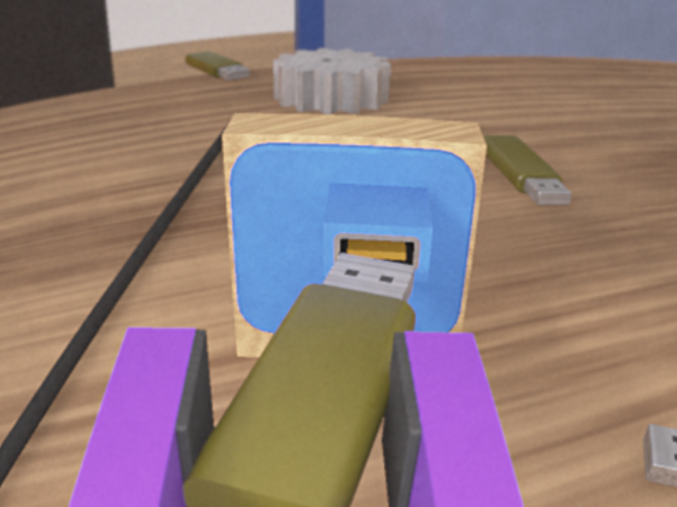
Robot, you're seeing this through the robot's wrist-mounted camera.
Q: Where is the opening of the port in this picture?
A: [376, 252]

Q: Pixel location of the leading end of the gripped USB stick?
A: [376, 271]

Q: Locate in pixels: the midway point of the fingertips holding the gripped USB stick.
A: [299, 387]

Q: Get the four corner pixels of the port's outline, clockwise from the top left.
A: [339, 238], [414, 241], [412, 267], [339, 263]

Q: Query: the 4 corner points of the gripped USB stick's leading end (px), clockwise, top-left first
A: [340, 252], [415, 265], [412, 290], [339, 276]

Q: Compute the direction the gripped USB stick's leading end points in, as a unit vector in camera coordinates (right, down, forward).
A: [0.32, -0.60, 0.74]

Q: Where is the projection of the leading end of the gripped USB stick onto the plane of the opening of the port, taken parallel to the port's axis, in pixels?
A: [376, 252]

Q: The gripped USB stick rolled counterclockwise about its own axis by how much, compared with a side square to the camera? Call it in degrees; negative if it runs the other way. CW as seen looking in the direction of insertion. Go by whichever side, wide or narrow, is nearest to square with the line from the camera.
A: 18.2

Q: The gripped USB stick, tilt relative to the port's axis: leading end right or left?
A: right

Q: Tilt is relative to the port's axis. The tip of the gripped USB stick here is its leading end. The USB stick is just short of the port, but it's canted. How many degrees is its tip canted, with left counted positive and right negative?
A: -12.9°

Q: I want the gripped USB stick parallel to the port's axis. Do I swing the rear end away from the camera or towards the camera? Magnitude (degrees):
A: away, 0.9°

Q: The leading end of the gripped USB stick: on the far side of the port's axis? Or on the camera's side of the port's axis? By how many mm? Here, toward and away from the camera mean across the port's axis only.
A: 0.0 mm
